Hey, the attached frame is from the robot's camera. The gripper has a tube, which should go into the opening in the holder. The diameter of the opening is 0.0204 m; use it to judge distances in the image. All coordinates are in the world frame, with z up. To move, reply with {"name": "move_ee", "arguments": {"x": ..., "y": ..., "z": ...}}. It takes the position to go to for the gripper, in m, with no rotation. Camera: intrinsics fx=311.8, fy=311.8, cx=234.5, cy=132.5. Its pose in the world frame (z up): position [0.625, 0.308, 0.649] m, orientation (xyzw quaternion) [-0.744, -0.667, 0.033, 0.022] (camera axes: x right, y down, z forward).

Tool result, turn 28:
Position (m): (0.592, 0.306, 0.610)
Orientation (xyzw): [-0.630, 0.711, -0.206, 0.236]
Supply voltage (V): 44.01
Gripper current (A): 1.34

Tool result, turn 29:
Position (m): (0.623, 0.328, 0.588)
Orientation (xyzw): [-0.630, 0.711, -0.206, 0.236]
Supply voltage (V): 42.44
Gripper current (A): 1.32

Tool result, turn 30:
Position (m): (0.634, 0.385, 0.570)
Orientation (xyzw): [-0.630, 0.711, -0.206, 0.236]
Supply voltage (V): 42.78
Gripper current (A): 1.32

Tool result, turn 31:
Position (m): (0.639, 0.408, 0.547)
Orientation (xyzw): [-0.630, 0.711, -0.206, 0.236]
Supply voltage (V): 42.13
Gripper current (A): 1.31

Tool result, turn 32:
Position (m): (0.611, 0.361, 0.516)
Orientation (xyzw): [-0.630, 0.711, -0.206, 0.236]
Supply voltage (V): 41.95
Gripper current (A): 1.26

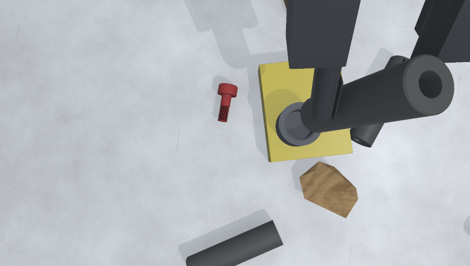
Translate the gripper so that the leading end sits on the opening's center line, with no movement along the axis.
{"name": "move_ee", "arguments": {"x": 0.611, "y": 0.361, "z": 0.516}}

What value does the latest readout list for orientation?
[-0.630, 0.711, -0.206, 0.236]

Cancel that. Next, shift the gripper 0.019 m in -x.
{"name": "move_ee", "arguments": {"x": 0.592, "y": 0.361, "z": 0.516}}

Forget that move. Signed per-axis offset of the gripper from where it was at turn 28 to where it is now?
(0.019, 0.055, -0.094)
